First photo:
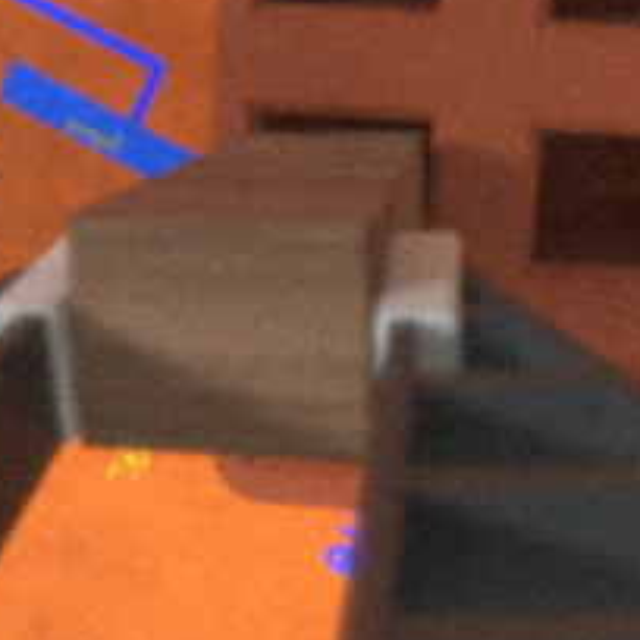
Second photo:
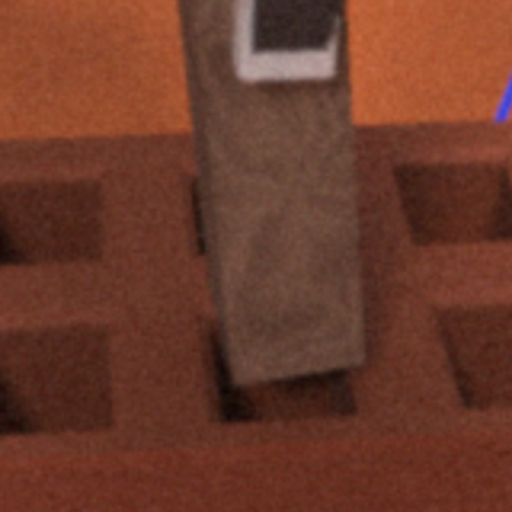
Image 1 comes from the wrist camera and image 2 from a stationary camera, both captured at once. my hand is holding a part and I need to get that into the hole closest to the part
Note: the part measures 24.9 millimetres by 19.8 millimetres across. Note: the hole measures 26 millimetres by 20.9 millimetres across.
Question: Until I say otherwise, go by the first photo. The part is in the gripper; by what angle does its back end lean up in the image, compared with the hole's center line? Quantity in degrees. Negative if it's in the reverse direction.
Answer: 5
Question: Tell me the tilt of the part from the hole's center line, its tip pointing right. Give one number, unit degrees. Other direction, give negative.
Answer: 1
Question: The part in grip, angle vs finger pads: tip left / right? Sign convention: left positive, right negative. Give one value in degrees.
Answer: -1
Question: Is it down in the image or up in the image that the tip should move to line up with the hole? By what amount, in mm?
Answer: up, 0.4 mm
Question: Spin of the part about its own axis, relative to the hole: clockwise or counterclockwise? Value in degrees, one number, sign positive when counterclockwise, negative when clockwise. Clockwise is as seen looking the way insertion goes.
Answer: 4
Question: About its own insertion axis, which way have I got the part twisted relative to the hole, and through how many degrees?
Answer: Counterclockwise, through 4 degrees.
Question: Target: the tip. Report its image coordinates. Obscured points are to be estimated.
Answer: (336, 200)
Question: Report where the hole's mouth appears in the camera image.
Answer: (342, 187)
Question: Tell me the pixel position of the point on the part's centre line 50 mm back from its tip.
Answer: (273, 274)
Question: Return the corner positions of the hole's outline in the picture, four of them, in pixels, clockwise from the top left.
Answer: (259, 113), (432, 124), (424, 259), (256, 247)
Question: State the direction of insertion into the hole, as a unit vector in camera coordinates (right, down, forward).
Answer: [0.01, -0.19, 0.98]
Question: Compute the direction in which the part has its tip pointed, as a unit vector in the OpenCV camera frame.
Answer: [0.02, -0.10, 0.99]
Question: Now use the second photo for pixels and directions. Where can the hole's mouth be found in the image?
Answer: (280, 356)
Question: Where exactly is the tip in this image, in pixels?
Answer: (284, 325)
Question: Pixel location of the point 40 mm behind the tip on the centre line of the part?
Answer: (266, 108)
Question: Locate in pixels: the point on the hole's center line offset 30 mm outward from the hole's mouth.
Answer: (285, 198)
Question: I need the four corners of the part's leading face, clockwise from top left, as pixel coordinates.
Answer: (213, 287), (327, 269), (359, 364), (238, 385)
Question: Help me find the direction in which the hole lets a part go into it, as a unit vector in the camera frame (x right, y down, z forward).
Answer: [-0.01, 0.82, 0.58]
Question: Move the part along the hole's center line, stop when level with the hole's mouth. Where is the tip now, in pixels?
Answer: (283, 357)
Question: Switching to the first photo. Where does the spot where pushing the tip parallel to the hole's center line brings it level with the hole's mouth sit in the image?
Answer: (341, 189)
